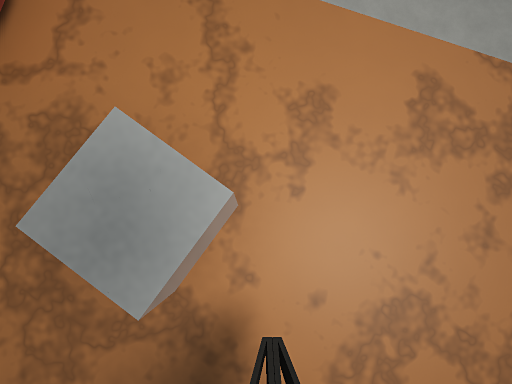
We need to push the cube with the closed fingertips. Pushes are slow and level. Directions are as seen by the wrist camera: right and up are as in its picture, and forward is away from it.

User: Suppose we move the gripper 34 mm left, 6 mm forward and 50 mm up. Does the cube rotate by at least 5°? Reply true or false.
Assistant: true

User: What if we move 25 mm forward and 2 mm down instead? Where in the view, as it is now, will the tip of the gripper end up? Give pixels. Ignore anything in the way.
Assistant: [268, 321]

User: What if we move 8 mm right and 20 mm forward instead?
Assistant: [287, 321]
